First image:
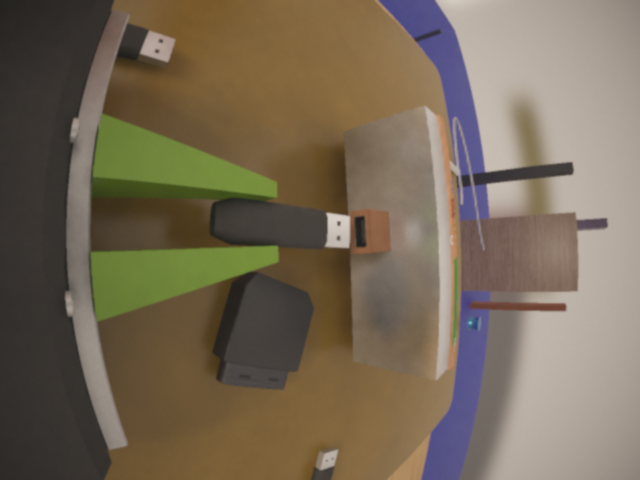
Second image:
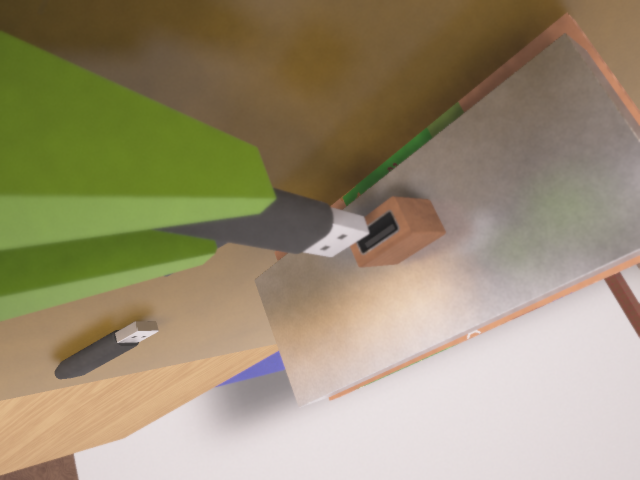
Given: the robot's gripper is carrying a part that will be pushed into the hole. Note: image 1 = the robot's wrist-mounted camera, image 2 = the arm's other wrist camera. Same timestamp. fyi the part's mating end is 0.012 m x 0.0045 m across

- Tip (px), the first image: (345, 232)
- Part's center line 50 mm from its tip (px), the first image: (217, 219)
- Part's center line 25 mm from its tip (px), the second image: (263, 218)
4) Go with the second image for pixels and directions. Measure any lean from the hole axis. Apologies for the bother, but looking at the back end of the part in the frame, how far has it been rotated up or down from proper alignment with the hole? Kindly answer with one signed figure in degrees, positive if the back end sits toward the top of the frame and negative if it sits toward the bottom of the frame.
+9.0°
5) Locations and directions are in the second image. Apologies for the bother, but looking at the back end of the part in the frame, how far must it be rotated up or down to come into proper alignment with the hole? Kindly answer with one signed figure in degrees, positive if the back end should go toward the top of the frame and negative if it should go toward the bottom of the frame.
-9.0°
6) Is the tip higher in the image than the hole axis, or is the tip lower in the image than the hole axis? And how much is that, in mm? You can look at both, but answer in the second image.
Lower, 0.9 mm
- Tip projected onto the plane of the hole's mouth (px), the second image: (376, 236)
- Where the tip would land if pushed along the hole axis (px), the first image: (362, 232)
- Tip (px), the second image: (347, 237)
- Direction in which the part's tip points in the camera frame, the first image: [0.78, 0.06, 0.62]
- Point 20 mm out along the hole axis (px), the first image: (327, 231)
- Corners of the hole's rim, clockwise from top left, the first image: (354, 217), (364, 215), (366, 246), (356, 247)
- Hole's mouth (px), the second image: (376, 233)
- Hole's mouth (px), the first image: (360, 231)
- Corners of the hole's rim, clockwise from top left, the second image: (354, 236), (390, 210), (399, 229), (362, 254)
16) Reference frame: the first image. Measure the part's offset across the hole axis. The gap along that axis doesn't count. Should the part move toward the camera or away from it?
away
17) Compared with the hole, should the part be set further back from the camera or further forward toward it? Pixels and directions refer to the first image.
Further back
